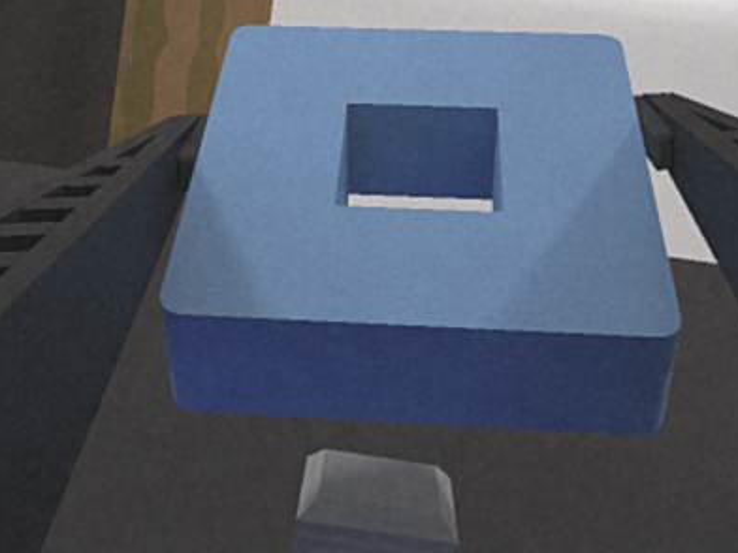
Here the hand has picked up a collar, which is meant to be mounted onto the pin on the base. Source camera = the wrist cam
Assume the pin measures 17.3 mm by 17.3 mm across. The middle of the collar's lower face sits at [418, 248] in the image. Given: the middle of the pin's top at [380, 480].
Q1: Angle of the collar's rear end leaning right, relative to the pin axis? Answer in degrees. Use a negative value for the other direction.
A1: -5

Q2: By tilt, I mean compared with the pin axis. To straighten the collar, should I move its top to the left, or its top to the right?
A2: Top to the right

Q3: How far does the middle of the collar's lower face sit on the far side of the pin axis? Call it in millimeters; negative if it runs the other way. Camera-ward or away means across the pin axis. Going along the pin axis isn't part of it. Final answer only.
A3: 12.2

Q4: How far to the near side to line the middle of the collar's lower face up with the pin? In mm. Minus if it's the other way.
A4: 12.2

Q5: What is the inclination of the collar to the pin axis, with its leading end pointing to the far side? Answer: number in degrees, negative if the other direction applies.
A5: 33

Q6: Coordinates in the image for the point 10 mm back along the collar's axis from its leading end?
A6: [419, 186]

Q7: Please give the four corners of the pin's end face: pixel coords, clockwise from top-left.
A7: [325, 449], [436, 465], [441, 514], [318, 495]

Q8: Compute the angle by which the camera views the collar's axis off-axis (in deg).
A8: 46

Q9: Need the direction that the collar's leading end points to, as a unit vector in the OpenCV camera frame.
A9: [0.03, 0.85, 0.53]

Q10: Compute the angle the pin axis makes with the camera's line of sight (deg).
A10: 68

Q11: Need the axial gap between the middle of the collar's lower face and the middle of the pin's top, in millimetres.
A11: 24.1

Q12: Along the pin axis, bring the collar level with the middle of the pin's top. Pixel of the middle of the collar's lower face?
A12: [393, 442]
